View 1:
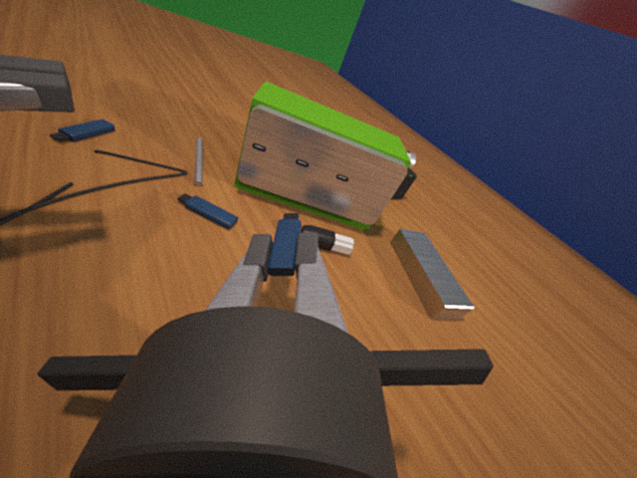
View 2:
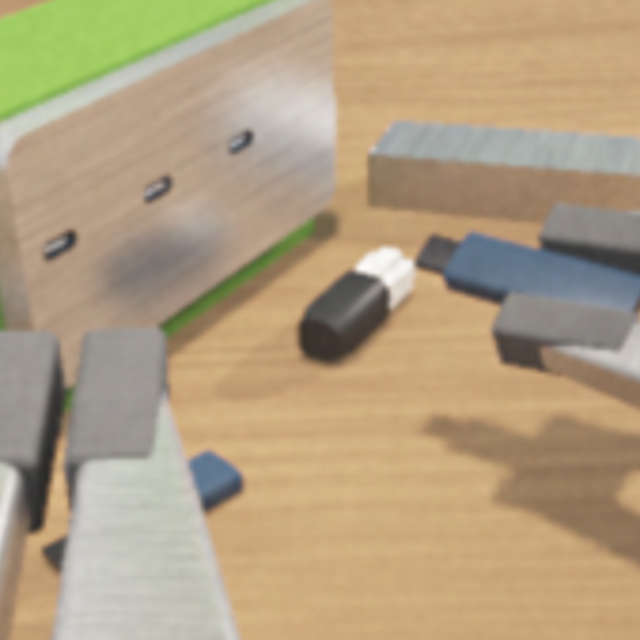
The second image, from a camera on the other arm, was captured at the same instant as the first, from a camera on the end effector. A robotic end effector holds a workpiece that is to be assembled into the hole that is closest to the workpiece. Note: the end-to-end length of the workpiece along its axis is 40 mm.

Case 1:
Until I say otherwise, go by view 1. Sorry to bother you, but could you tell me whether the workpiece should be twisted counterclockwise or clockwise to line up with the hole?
Clockwise
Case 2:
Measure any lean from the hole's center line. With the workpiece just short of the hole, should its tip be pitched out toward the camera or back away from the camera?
Back away from the camera
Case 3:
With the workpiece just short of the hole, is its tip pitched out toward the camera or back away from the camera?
Out toward the camera
